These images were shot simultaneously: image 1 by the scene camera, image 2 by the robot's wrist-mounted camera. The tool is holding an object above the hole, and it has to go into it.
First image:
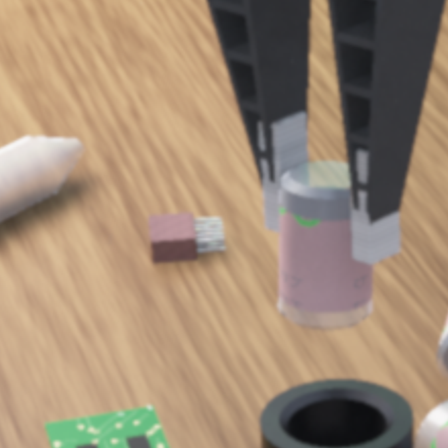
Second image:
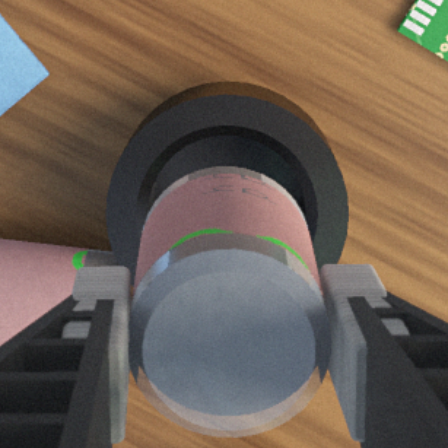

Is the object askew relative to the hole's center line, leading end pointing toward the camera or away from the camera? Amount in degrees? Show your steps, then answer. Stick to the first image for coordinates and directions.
If it were straight, the object would be seen about 61° from end-on
It's seen about 66° from end-on
Its rear end leans 66 - 61 = 5° away from the camera, so its leading end points toward the camera
So: 5 deg toward

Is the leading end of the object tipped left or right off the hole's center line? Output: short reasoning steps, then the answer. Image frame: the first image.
Leading end at [324, 314]
30 mm back along its center line: [327, 206]
If it were straight, that would be at [320, 211]
The difference has a component of 7.0 px right
At about 3.95 px/mm, that's 7.0 / 3.95 = 1.8 mm
Its rear end leans asin(1.8 / 30) = 3° that way, so its leading end points left
So: Left

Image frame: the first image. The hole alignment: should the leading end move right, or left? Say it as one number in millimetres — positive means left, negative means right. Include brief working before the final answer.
Leading end at [324, 314], hole at [336, 417]
Gap along the axis ≈ 32.7 mm
Pushed straight in, it lands at [328, 422]
Its miss has a component of 8.0 px left
Scale that way ≈ 3.75 px/mm
Offset = 8.0 / 3.75 = 2.1 mm
So: -2.1

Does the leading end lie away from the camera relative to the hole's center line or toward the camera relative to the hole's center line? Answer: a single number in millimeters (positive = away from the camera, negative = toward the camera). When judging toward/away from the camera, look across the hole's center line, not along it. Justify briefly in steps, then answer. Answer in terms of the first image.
The first image: leading end at [324, 314], hole at [336, 417]
The second image: leading end at [224, 242], hole at [226, 215]
Let g be the gap along the axis, d the offset away from the first image's camera, and s the offset to the right in the first image
s ≈ -2.1 mm
In the first image it looks 26.8 mm out along the axis: 0.85 g + 0.52 d = 26.8
In the second image it looks 0.0 mm across the axis (right is positive): 0.74 d - 0.67 s = 0.0
Solving: g = 32.7 mm, d = -1.9 mm
So: -1.9
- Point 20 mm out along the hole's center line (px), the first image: [334, 353]
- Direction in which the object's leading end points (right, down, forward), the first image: [-0.04, 0.91, 0.41]
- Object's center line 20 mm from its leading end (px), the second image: [226, 293]
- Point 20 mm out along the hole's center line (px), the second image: [225, 242]
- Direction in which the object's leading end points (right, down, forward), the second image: [0.06, -0.30, 0.95]
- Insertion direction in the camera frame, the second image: [0.08, -0.19, 0.98]
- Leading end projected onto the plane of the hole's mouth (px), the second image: [227, 198]

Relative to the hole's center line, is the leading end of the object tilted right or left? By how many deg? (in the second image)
1 deg left
